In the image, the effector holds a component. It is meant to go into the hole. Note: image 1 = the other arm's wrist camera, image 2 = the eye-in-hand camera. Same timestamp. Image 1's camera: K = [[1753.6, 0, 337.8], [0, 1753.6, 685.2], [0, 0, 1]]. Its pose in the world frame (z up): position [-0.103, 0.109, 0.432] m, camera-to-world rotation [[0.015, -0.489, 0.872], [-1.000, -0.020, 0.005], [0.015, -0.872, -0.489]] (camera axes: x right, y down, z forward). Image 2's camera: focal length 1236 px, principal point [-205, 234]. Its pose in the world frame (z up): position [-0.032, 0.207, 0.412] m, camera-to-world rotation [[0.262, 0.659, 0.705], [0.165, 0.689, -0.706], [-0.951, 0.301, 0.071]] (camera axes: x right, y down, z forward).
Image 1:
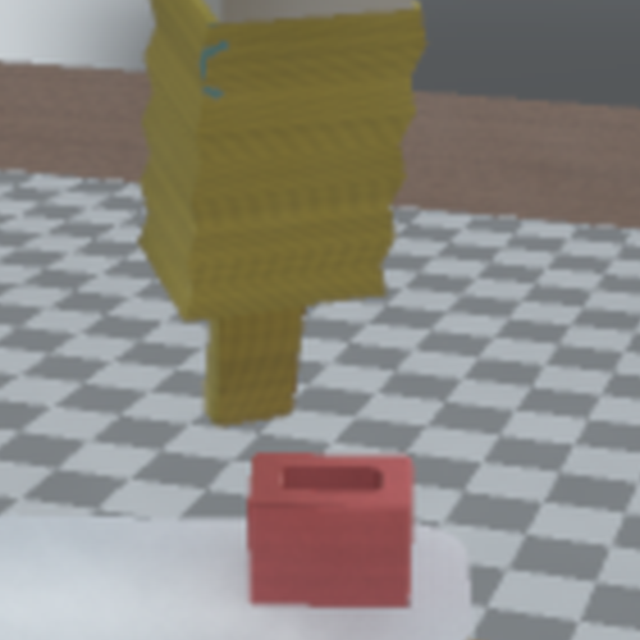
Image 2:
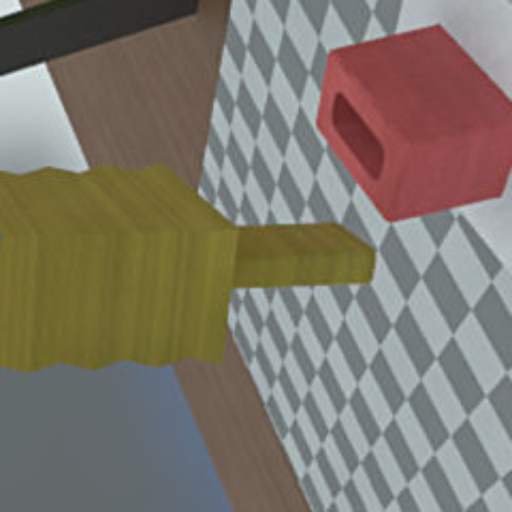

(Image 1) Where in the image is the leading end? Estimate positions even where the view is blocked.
[248, 411]

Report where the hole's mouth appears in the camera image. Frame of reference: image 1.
[331, 478]

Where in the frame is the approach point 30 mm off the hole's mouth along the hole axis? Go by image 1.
[334, 214]

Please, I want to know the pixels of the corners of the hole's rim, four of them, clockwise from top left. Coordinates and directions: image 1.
[280, 465], [383, 467], [383, 491], [278, 489]

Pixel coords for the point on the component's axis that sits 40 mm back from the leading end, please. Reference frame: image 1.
[279, 77]

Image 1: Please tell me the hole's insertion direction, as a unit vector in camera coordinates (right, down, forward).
[-0.01, 0.82, 0.58]

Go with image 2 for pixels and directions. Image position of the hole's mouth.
[357, 135]

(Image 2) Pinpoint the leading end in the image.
[353, 252]

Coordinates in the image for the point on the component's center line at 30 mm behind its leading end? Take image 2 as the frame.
[91, 261]

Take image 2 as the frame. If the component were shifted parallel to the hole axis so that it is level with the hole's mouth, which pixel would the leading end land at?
[386, 244]

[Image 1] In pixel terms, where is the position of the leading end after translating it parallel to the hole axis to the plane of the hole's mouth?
[248, 441]

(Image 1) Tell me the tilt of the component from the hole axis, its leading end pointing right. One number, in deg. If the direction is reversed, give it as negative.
-5

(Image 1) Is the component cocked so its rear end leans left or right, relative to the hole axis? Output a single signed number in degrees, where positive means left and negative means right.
-5

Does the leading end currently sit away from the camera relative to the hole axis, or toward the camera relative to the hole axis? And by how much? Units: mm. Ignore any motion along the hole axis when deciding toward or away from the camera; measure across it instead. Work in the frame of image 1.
away, 9 mm

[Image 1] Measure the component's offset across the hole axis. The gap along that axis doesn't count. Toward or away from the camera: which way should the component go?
Toward the camera

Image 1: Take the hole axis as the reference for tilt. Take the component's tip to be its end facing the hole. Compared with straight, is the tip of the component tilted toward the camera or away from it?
The tip is tilted 10° away from the camera.

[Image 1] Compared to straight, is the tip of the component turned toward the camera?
No

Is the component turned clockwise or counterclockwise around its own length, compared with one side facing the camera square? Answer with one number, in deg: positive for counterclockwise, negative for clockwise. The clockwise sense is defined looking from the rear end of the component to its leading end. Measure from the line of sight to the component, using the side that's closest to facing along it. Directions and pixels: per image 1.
24

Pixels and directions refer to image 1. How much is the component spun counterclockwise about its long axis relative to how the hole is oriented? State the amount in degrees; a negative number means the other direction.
24

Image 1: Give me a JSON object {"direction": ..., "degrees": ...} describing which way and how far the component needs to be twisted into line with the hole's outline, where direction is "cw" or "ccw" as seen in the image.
{"direction": "cw", "degrees": 24}
